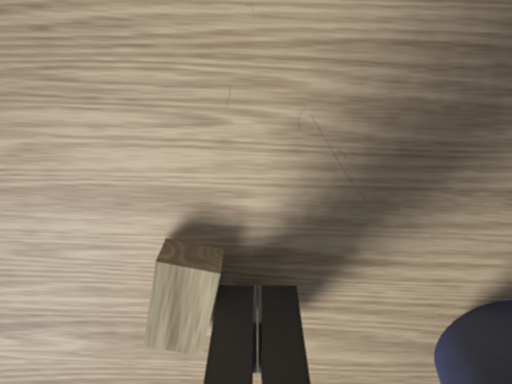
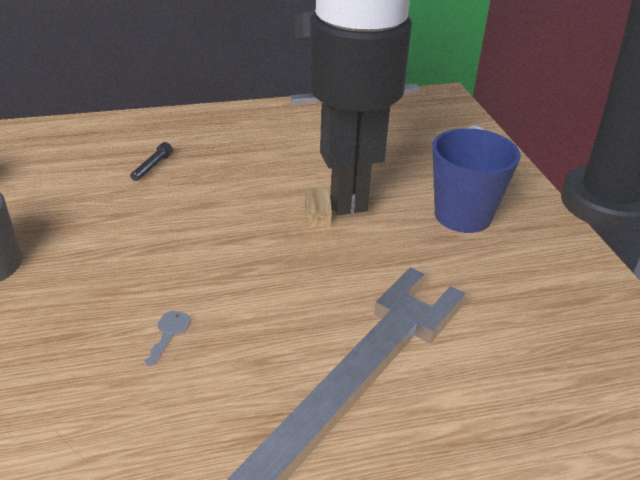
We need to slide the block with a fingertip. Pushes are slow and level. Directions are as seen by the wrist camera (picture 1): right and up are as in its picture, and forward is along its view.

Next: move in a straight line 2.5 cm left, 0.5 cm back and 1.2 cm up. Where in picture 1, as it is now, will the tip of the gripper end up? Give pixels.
(192, 282)

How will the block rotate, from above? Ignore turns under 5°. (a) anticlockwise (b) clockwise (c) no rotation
a

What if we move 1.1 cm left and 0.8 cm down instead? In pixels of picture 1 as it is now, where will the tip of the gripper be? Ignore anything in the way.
(229, 328)

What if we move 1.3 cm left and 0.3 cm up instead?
(225, 300)

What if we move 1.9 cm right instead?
(305, 309)
